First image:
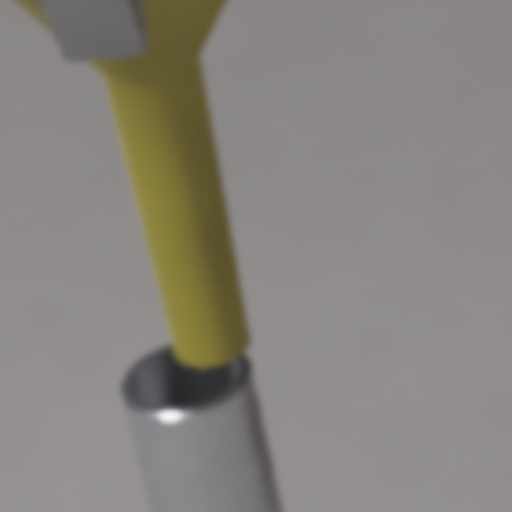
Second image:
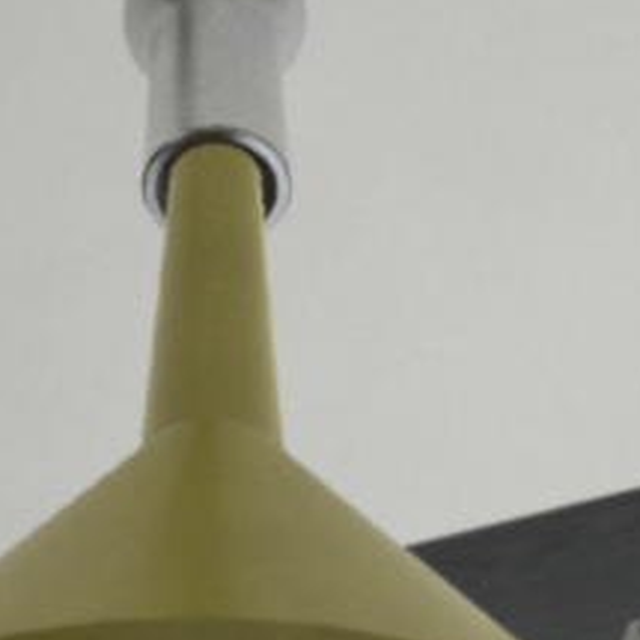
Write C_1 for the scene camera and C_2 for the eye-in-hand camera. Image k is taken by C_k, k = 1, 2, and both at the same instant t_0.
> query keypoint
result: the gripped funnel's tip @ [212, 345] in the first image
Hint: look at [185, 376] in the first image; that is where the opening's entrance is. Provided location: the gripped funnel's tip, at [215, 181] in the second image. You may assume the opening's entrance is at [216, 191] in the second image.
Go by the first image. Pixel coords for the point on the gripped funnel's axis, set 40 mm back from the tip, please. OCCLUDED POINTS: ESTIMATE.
[152, 69]

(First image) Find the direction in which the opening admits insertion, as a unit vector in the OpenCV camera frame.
[0.14, 0.78, 0.62]

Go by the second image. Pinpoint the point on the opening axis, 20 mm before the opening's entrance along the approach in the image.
[218, 307]

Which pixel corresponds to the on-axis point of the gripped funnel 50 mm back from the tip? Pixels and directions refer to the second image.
[210, 553]

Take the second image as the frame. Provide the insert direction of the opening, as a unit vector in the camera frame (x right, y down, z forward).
[0.00, -0.63, 0.77]

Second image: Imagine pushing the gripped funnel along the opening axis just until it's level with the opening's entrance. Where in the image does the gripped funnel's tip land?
[215, 159]

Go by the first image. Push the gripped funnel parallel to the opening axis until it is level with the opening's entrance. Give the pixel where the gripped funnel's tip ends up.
[218, 372]

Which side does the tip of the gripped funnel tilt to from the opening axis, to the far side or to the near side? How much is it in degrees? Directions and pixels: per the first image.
near side, 1°

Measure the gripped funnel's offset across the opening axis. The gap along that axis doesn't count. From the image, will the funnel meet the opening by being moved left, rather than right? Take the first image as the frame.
Yes

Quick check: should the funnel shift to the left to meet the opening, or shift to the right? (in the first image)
It should shift to the left.
